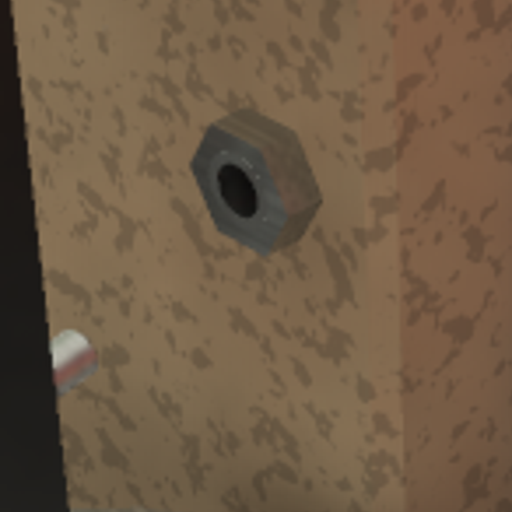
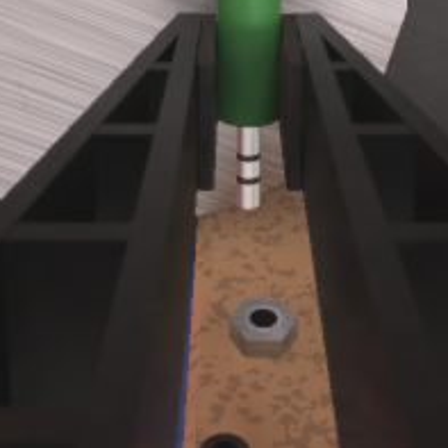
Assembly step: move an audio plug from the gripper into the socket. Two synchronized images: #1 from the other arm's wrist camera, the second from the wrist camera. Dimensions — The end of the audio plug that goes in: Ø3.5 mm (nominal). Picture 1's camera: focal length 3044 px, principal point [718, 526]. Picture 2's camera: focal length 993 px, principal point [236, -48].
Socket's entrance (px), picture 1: [238, 190]
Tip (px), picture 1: [86, 346]
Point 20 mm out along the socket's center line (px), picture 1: [16, 301]
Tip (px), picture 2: [248, 206]
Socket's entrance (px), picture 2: [263, 318]
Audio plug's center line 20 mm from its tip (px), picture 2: [248, 76]
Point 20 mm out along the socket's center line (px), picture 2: [266, 203]
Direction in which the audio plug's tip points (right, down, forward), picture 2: [0.00, 0.98, 0.19]
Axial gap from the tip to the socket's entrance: 16.5 mm
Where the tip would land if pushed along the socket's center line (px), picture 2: [246, 299]
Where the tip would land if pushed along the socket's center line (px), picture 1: [264, 254]
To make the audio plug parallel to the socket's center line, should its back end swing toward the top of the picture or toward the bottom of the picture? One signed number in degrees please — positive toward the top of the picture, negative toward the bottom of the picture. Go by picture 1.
7
